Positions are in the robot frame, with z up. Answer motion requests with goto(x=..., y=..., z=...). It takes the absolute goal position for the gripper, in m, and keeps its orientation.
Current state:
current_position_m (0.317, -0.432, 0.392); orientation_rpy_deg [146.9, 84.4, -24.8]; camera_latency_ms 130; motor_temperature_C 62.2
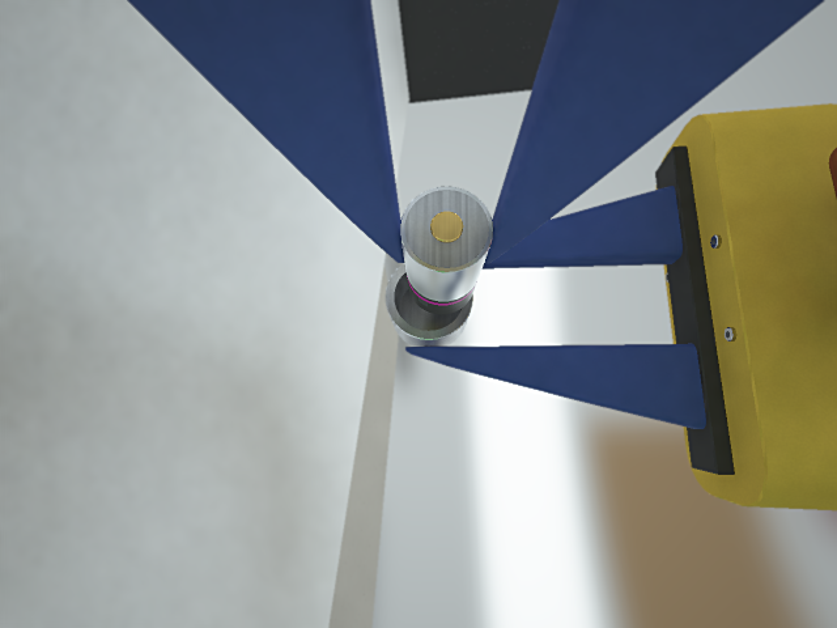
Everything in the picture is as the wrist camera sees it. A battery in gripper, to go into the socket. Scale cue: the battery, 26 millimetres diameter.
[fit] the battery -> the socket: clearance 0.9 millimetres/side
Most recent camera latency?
130 ms
